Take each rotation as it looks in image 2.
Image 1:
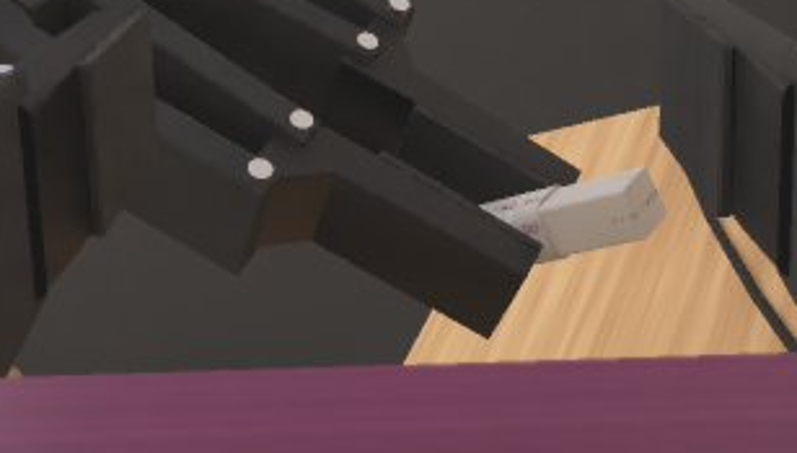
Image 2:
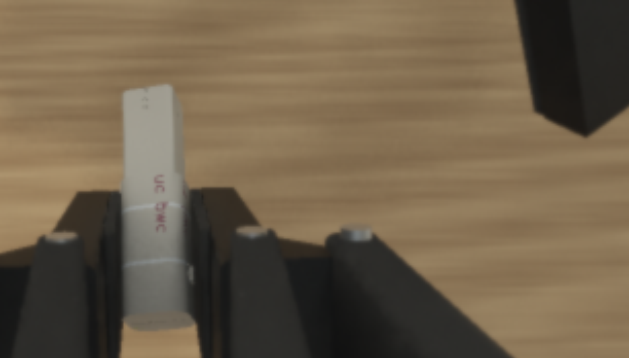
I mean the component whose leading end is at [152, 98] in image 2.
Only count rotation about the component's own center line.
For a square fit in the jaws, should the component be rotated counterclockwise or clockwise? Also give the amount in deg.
Clockwise, 14 degrees
